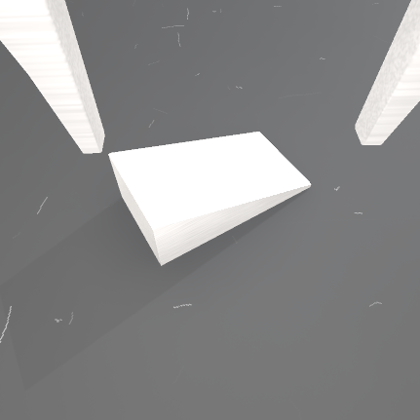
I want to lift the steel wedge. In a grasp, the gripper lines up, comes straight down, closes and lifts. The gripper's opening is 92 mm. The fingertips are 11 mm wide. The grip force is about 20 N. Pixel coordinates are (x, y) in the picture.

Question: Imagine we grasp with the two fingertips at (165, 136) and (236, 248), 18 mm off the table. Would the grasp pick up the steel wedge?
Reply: Yes
